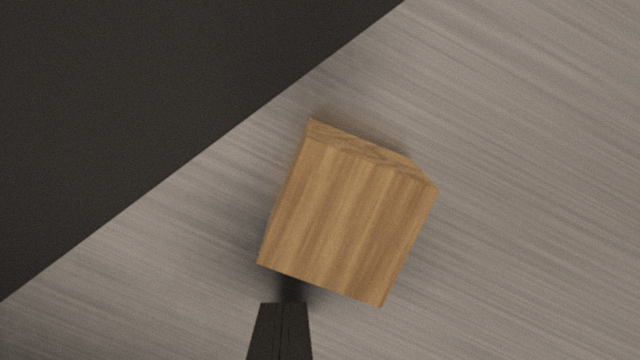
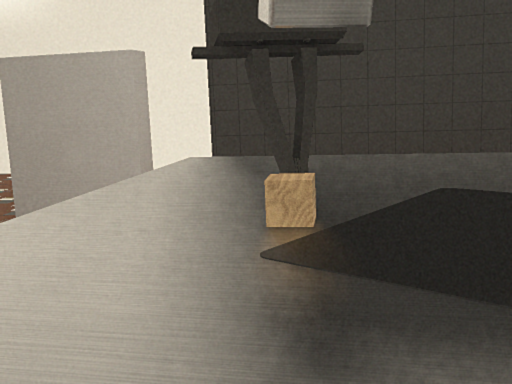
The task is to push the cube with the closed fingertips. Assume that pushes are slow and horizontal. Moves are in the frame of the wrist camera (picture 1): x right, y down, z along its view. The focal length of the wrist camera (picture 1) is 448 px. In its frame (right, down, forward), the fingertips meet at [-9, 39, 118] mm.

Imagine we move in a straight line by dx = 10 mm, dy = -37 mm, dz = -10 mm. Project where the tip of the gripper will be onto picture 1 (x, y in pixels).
[324, 190]

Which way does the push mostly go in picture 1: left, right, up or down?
up

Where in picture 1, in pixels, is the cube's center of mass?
[342, 205]

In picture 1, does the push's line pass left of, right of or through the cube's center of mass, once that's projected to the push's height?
Left of it

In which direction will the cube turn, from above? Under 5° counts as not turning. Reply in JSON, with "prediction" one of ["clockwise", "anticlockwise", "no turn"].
{"prediction": "clockwise"}

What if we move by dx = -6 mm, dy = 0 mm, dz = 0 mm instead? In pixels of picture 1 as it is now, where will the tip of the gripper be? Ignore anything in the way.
[262, 327]

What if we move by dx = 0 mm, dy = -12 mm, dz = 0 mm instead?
[285, 281]
